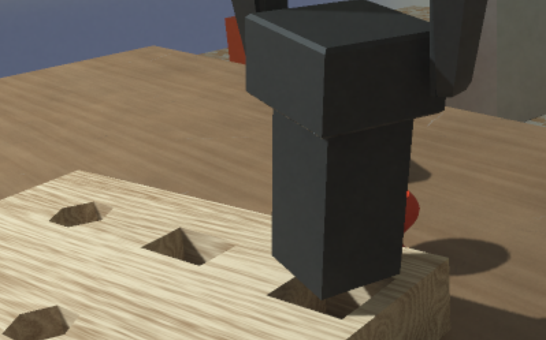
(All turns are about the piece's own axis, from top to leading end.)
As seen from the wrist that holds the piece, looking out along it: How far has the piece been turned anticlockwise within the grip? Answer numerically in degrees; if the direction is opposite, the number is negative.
-26
